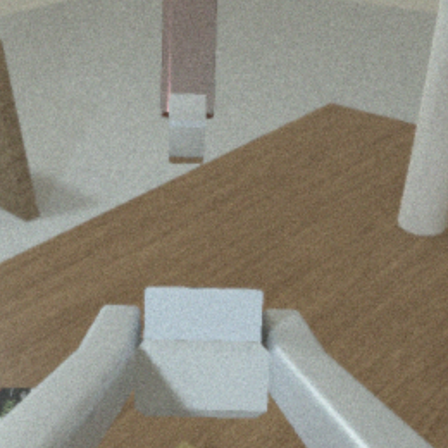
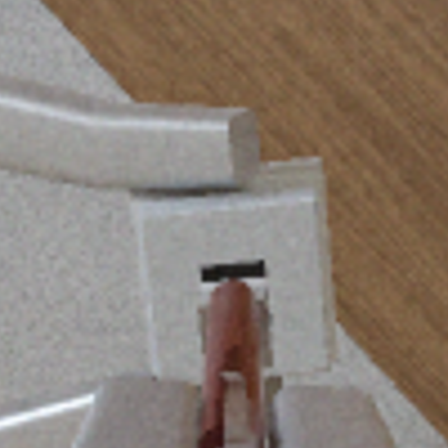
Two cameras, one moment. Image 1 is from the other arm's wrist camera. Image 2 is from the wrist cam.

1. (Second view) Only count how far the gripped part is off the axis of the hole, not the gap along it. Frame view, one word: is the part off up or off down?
up

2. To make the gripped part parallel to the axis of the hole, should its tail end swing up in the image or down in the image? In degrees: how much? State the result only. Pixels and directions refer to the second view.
0.1° up

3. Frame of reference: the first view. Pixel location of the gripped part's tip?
(186, 160)

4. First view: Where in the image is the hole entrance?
(202, 288)

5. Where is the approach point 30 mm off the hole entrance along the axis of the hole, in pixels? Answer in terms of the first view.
(206, 132)

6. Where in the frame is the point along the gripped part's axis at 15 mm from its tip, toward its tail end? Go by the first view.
(188, 79)

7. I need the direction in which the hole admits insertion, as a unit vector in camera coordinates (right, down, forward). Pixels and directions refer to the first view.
[-0.03, 0.99, 0.13]

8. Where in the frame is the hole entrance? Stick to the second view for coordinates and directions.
(235, 295)

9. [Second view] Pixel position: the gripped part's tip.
(236, 311)

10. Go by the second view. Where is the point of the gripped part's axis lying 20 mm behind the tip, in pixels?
(235, 360)

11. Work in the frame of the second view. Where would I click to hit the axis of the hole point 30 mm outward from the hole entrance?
(235, 358)

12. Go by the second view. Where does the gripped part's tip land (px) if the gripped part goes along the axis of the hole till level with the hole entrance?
(236, 264)

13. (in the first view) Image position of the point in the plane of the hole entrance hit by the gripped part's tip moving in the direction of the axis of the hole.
(183, 287)

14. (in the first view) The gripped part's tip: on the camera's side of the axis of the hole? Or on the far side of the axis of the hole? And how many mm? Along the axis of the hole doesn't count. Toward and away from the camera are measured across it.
0 mm
